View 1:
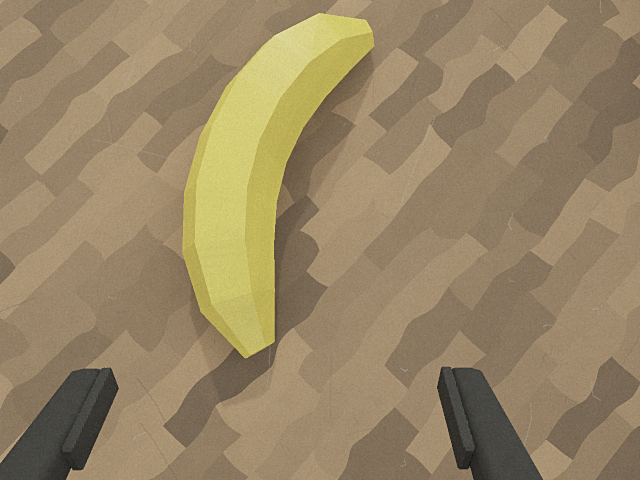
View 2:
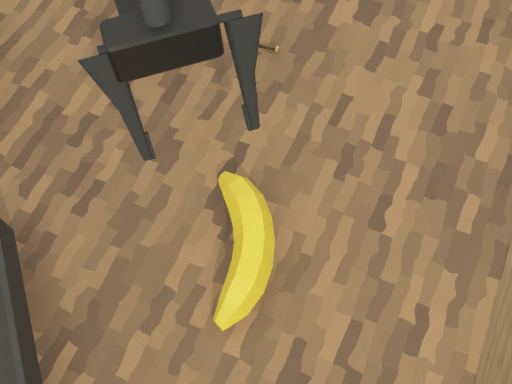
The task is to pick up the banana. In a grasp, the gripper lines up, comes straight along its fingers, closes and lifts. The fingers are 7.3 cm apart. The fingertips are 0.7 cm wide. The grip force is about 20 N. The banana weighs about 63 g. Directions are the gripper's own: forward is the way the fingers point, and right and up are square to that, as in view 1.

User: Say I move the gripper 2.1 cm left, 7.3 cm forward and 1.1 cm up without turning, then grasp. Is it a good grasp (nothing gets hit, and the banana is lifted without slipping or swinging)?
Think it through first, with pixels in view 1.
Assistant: Open fingertips: [124, 186] and [337, 185]
Their height above the table: 1.2 cm
Way in: clear.
The fingers overlap it by 2.4 cm from their tips.
Width at the pads: 3.2 cm
Once gripped, the pads press on it about 10° from head-on.
Weight: about 63 g
Center of mass: [260, 155]
The pads can hold that.
Answer: Yes

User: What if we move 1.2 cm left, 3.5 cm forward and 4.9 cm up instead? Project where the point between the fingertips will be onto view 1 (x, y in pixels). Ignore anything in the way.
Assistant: [225, 114]

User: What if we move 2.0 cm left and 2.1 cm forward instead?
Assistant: [206, 314]

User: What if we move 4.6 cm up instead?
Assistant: [262, 195]

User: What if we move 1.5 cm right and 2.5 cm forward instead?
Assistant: [339, 303]

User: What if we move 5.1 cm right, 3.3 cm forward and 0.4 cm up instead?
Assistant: [468, 271]

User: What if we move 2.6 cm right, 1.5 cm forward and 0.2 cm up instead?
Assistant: [384, 320]
